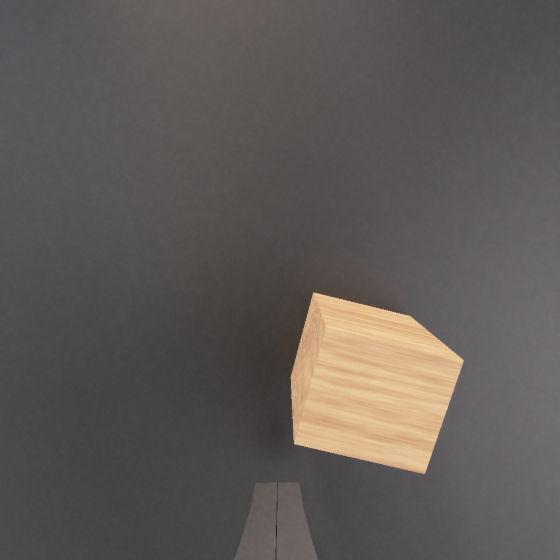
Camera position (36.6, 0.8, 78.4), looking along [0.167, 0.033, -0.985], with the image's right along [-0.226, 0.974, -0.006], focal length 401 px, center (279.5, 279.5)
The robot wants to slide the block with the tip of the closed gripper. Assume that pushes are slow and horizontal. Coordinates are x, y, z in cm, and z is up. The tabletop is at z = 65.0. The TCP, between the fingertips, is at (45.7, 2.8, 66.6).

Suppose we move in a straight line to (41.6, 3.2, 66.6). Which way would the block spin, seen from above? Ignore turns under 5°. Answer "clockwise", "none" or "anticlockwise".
clockwise
